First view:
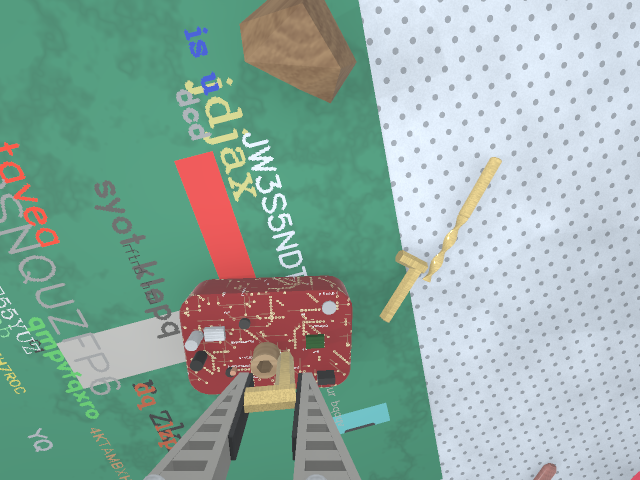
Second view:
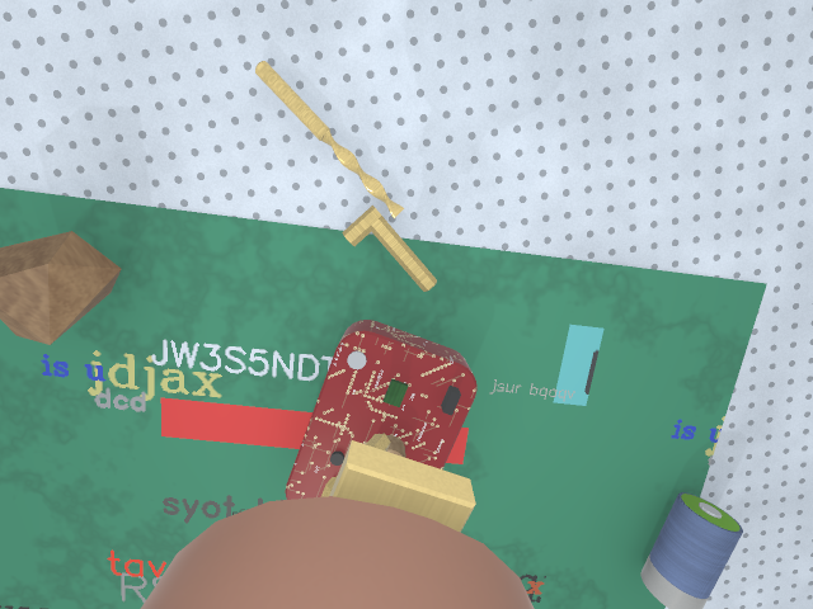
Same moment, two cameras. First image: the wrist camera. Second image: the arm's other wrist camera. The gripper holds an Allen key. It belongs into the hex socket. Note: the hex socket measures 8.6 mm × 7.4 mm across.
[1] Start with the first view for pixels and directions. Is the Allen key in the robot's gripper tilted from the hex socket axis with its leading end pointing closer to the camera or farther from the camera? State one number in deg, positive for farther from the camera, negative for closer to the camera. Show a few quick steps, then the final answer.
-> Leading end at (285, 358)
30 mm back along its center line: (284, 384)
If it were straight, that would be at (283, 408)
The difference has a component of 20.4 px closer to the camera
At about 2.07 px/mm, that's 20.4 / 2.07 = 9.9 mm
Its tail end leans asin(9.9 / 30) = 19° that way, so its leading end points farther from the camera
Final answer: 19
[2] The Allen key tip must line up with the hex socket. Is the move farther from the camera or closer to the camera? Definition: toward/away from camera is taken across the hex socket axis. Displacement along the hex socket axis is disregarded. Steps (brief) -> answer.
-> The first view: leading end at (285, 358), hex socket at (264, 366)
The second view: leading end at (381, 441), hex socket at (388, 465)
Let g be the gap along the axis, d the offset away from the first view's camera, and s the offset to the right in the first view
s ≈ 10.0 mm
In the first view it looks -4.7 mm out along the axis: 0.64 g + 0.77 d - 0.04 s = -4.7
In the second view it looks -2.9 mm across the axis (right is positive): 0.9 d + 0.44 s = -2.9
Solving: g = 3.0 mm, d = -8.1 mm
Final answer: farther
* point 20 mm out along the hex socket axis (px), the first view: (260, 397)
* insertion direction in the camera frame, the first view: [-0.08, -0.27, 0.96]
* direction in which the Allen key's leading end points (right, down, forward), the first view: [-0.11, 0.07, 0.99]
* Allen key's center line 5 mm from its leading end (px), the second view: (377, 447)
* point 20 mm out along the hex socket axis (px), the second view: (386, 501)
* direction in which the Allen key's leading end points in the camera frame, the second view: [0.27, -0.03, 0.96]
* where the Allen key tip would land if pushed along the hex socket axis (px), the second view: (381, 437)
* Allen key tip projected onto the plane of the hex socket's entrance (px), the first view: (285, 354)
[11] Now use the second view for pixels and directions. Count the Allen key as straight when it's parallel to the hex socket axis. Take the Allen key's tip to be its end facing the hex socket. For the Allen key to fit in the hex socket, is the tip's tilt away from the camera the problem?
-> Yes
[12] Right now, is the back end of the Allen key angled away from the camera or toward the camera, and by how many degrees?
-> Toward the camera, 8 degrees
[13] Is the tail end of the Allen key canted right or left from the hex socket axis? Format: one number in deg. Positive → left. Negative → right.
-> 18
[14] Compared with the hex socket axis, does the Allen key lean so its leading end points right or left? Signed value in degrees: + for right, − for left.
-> 18
